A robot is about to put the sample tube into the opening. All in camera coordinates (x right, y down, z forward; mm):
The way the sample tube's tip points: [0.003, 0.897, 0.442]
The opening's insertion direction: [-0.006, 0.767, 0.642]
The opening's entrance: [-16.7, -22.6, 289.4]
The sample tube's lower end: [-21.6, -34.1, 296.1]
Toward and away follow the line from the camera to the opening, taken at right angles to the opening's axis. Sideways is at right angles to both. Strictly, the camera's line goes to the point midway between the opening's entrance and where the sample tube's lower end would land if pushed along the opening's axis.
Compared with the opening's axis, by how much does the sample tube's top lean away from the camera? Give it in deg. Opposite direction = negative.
+13.7
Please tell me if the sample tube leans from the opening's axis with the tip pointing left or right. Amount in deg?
0.5° left
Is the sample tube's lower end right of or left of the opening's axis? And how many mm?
4.0 mm left
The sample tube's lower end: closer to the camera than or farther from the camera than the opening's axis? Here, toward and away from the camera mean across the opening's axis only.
farther
